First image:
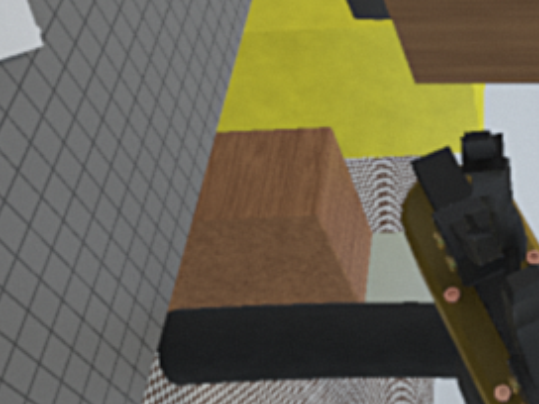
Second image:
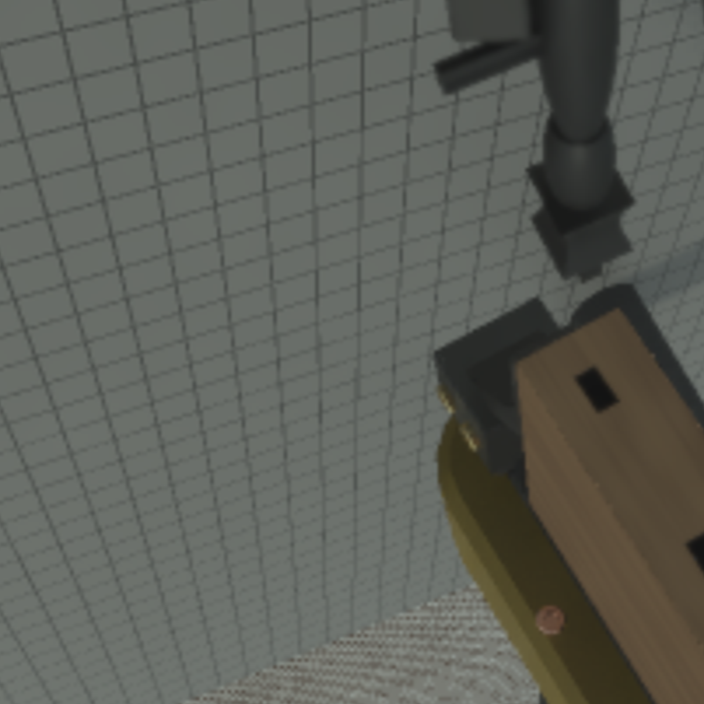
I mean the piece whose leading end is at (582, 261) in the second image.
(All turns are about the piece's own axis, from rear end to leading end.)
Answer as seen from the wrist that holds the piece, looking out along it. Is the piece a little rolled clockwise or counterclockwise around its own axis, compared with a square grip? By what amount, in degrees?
23° counterclockwise

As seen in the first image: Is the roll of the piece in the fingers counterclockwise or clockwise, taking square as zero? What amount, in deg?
23° clockwise

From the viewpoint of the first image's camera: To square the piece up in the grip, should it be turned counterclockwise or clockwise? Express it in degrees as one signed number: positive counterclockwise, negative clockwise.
+23

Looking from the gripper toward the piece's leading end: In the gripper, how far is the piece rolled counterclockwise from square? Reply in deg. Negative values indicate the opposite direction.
+23

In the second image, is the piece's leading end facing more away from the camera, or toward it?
away
